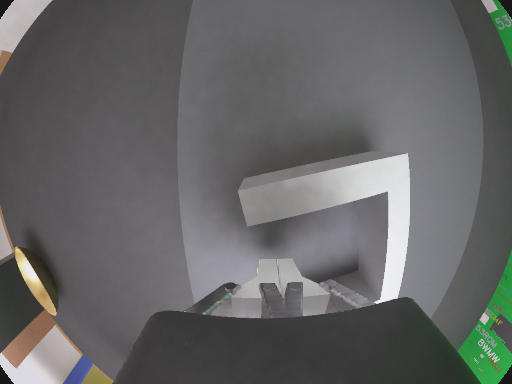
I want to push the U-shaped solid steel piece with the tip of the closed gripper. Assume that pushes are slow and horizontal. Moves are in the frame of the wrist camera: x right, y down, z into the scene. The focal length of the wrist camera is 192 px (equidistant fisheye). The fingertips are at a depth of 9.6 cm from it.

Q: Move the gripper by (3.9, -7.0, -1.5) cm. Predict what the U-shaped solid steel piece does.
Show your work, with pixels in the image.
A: The push goes from (275, 273) to (358, 137).
In the image, it goes mostly up.
The center of mass is at (348, 248).
The push's line passes left of the center of mass.
Pushing up, left of the center of mass, turns it clockwise.
Answer: It slides, and turns clockwise by about 25° (seen from above).

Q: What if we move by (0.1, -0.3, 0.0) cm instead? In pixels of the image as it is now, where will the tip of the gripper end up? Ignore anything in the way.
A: (276, 268)

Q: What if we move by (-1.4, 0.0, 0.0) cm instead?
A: (249, 273)

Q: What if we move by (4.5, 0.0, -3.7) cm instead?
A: (387, 295)

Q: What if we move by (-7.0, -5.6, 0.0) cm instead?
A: (149, 170)

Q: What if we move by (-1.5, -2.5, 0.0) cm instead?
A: (246, 229)
